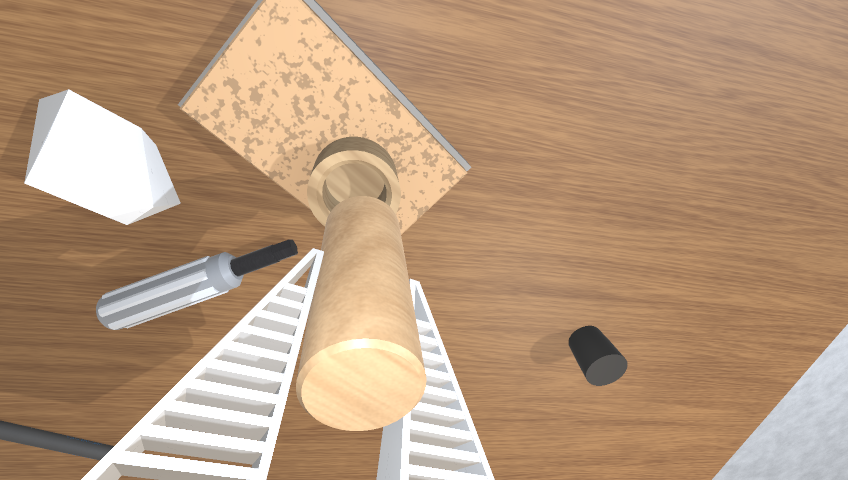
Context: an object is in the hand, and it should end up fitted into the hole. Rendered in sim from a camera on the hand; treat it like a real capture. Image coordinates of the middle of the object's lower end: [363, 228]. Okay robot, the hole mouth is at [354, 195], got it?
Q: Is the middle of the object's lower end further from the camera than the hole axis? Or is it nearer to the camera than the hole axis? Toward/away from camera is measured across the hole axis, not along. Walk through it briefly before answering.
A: Leading end at [363, 228], hole at [354, 195]
Gap along the axis ≈ 25.6 mm
Pushed straight in, it lands at [363, 199]
Its miss has a component of 3.6 px further from the camera
Scale that way ≈ 2.3 px/mm
Offset = 3.6 / 2.3 = 1.6 mm
=> Further
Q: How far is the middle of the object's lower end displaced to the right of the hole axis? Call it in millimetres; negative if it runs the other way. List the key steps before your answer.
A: Leading end at [363, 228], hole at [354, 195]
Gap along the axis ≈ 25.6 mm
Pushed straight in, it lands at [363, 199]
Its miss has a component of 8.4 px to the right
Scale that way ≈ 2.51 px/mm
Offset = 8.4 / 2.51 = 3.3 mm
=> 3.3
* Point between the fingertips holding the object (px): [364, 271]
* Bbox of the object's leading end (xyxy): [329, 198, 395, 256]
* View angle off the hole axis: 22°
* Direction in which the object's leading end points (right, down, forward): [-0.13, -0.48, 0.87]
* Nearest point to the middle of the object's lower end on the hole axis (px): [353, 224]
